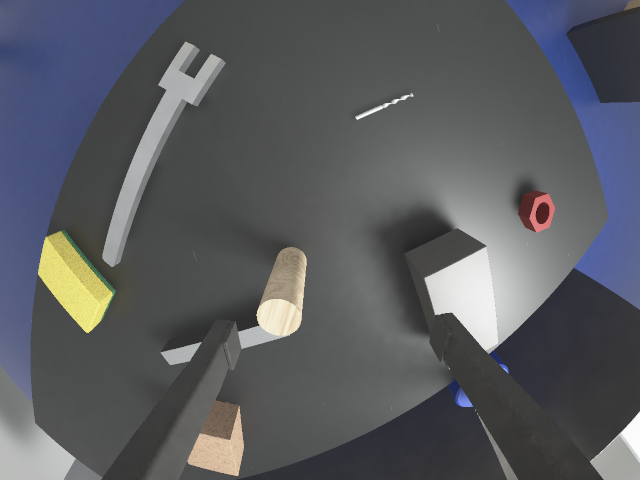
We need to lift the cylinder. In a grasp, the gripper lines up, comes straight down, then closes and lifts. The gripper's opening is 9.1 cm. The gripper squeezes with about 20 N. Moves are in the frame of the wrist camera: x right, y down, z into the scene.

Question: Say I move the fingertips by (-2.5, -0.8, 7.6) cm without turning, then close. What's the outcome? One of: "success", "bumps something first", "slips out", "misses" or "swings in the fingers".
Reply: success

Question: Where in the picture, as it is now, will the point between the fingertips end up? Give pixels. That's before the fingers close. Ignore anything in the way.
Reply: (295, 288)

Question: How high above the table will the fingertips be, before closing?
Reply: 5.9 cm
